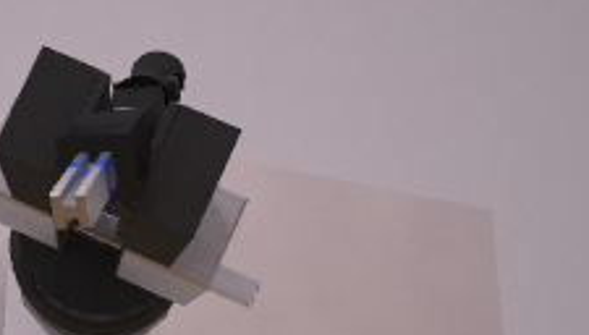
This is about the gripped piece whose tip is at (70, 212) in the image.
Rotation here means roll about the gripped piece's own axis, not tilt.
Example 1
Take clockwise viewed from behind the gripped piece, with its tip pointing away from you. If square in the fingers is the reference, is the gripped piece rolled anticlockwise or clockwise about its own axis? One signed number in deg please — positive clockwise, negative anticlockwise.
28.9
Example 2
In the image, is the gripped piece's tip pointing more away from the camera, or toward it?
Toward
